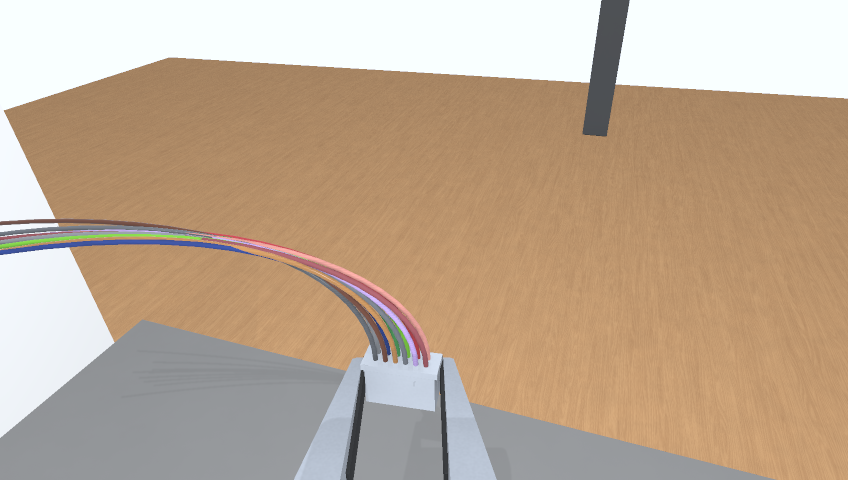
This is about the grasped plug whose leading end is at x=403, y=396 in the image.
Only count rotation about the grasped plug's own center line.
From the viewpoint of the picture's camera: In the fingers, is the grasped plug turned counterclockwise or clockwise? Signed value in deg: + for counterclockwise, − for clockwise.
-12
